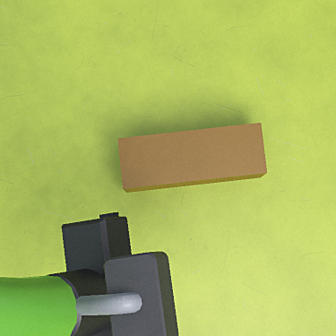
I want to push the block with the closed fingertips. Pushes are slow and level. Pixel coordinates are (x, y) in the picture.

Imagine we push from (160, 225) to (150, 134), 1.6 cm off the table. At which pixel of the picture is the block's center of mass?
(191, 158)

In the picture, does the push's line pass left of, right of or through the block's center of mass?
Left of it

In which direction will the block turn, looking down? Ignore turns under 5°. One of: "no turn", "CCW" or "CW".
CW
